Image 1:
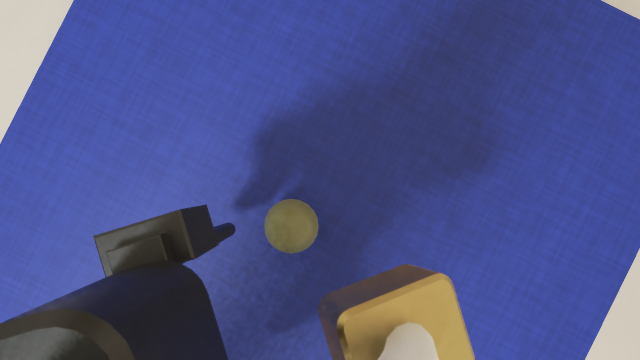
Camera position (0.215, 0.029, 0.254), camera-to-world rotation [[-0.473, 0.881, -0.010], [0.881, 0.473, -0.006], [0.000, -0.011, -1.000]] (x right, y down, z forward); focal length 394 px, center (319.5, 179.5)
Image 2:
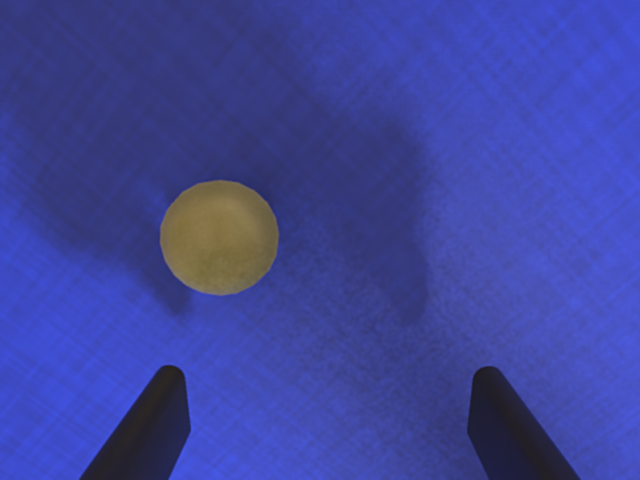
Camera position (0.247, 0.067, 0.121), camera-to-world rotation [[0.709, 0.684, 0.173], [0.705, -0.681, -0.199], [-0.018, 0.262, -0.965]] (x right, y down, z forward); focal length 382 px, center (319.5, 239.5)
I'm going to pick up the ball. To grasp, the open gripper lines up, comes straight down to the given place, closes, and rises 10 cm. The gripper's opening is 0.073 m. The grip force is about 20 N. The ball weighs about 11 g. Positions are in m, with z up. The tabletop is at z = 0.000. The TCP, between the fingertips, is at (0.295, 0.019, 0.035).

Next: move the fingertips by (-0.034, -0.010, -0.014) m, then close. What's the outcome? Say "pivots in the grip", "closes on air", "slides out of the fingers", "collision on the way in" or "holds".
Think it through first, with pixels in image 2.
Open fingertips: (95, 314) and (347, 315)
Their height above the table: 0.021 m
Way in: clear.
The fingers overlap it by 0.007 m from their tips.
They meet a corner or a slope.
That's too steep for friction to hold.
Answer: slides out of the fingers

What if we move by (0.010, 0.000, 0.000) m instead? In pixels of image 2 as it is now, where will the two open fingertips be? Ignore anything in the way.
(217, 421) and (490, 422)

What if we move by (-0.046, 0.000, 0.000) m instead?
(48, 285) and (346, 285)

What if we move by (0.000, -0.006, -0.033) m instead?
(212, 346) and (420, 347)

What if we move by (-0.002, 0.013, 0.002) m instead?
(213, 367) and (504, 368)

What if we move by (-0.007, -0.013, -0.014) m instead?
(161, 380) and (401, 381)
